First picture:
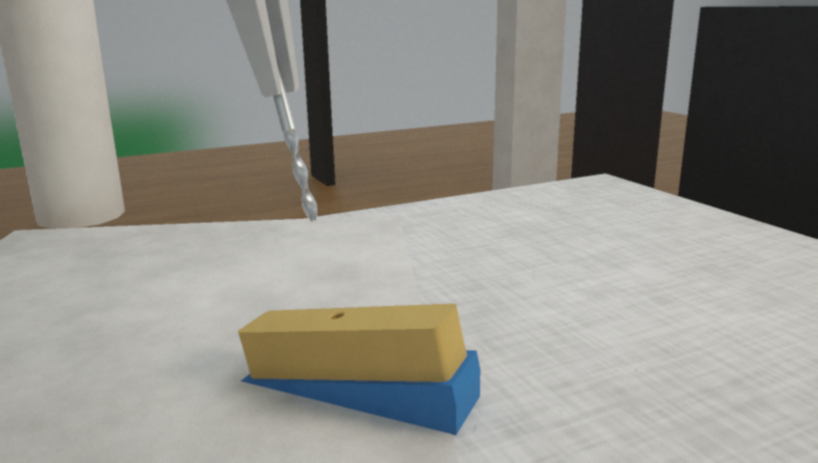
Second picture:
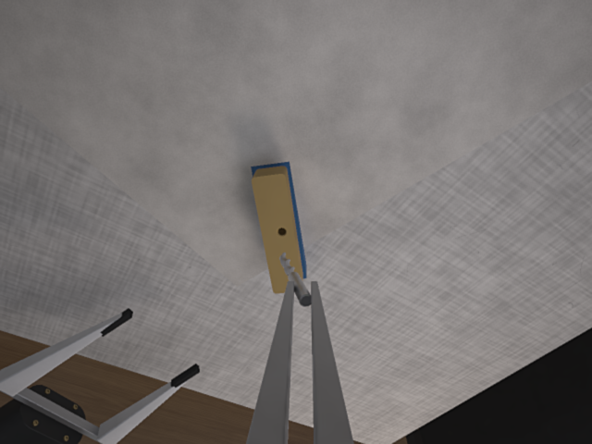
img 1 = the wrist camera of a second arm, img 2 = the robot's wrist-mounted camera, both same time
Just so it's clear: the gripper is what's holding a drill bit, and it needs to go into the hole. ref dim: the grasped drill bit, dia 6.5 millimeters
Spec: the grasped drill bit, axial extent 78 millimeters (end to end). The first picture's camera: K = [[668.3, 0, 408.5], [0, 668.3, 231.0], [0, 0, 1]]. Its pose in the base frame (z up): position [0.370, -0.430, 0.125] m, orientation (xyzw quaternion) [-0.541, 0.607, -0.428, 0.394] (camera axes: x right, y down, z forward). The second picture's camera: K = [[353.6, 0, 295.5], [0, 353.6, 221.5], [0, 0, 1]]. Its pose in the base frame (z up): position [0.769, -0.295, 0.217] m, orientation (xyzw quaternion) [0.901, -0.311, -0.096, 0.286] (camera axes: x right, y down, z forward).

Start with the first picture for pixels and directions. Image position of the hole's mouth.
[336, 315]
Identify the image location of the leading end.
[313, 221]
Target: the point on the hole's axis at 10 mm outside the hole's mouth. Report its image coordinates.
[331, 295]
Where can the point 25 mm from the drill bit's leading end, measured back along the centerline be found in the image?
[299, 168]
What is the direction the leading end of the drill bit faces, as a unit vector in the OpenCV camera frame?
[0.27, 0.96, -0.06]
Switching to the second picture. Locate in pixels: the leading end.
[282, 256]
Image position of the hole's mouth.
[281, 231]
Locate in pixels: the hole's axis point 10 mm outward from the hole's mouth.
[281, 237]
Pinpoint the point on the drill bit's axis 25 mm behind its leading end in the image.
[288, 267]
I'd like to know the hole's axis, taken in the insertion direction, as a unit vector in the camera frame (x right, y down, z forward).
[0.02, -0.39, 0.92]
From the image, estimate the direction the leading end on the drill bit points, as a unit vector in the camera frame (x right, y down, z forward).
[-0.18, -0.18, 0.97]
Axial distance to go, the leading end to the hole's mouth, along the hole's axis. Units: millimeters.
45.6 mm
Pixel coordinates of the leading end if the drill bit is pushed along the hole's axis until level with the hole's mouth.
[286, 229]
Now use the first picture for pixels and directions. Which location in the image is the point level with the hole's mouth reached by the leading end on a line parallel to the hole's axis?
[336, 312]
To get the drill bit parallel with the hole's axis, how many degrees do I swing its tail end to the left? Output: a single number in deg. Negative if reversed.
-1
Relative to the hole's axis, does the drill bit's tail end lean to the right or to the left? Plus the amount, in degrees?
Left, 1°
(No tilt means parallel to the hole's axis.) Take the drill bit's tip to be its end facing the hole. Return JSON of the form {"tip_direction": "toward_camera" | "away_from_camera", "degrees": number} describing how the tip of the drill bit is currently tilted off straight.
{"tip_direction": "toward_camera", "degrees": 17}
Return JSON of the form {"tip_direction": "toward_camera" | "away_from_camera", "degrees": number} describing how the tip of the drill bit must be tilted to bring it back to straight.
{"tip_direction": "away_from_camera", "degrees": 17}
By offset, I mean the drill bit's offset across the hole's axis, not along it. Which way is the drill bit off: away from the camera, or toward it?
away
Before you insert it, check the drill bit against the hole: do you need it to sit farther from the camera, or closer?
Closer
